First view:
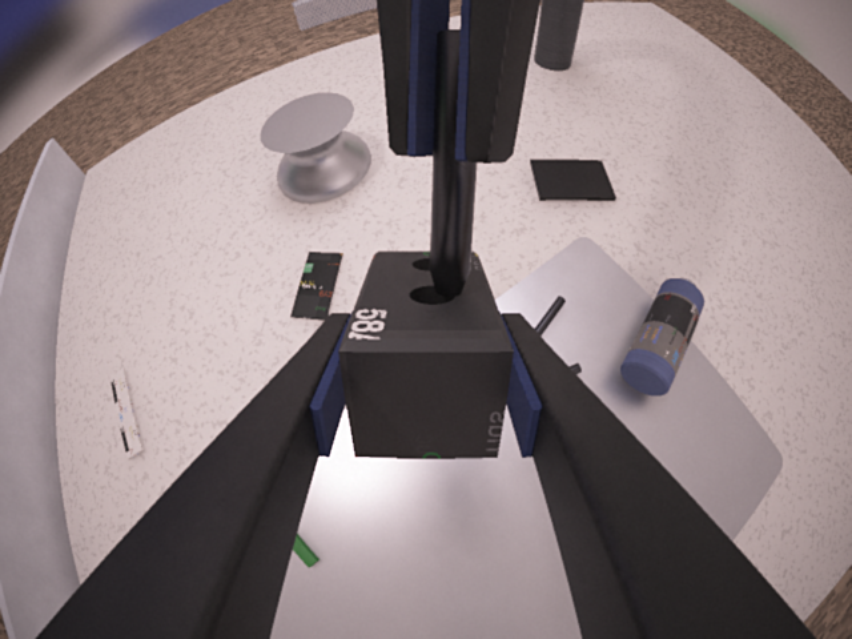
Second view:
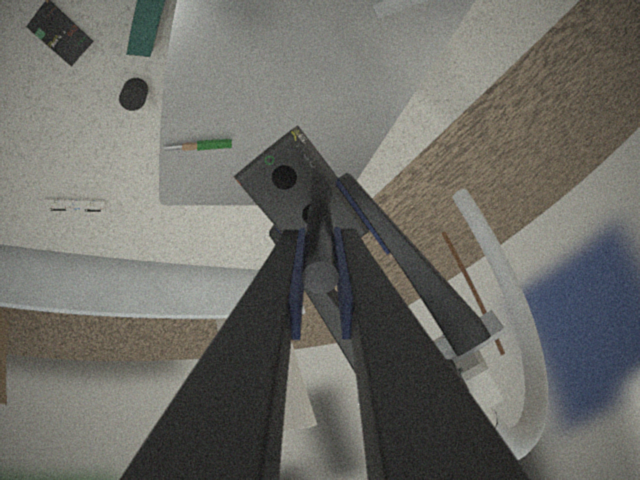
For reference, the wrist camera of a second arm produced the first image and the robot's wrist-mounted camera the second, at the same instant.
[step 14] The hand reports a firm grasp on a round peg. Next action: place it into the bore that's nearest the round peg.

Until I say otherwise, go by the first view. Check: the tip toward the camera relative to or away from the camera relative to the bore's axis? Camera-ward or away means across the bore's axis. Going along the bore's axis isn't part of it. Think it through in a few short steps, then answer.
The first view: tip at [448, 291], bore at [432, 294]
The second view: tip at [319, 208], bore at [314, 214]
Let g be the gap along the axis, d the offset away from the first view's camera, and s the offset to the right in the first view
s ≈ 3.8 mm
In the first view it looks 0.8 mm out along the axis: 0.91 g + 0.41 d - 0.01 s = 0.8
In the second view it looks -3.1 mm out along the axis: 0.35 g - 0.72 d - 0.6 s = -3.1
Solving: g = 0.3 mm, d = 1.3 mm
Answer: away

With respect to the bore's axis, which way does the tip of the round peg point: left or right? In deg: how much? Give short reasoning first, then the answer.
Tip at [448, 291]
50 mm back along its center line: [458, 74]
If it were straight, that would be at [451, 73]
The difference has a component of 6.6 px right
At about 4.8 px/mm, that's 6.6 / 4.8 = 1.4 mm
Its tail end leans asin(1.4 / 50) = 2° that way, so its tip points left
Answer: left, 2 degrees

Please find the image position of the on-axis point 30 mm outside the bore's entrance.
[433, 166]

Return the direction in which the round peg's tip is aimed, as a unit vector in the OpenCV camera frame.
[-0.03, 0.89, 0.46]

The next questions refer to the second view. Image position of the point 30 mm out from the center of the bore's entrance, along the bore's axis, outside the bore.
[311, 244]

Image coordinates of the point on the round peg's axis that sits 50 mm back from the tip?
[320, 261]

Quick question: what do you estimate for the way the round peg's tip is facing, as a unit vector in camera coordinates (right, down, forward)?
[-0.01, -0.40, 0.91]

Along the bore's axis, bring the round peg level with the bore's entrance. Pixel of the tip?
[319, 208]

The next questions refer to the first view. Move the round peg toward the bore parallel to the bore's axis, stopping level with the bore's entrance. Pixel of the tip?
[448, 292]

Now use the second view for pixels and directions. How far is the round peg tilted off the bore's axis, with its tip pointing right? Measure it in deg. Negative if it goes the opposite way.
-1
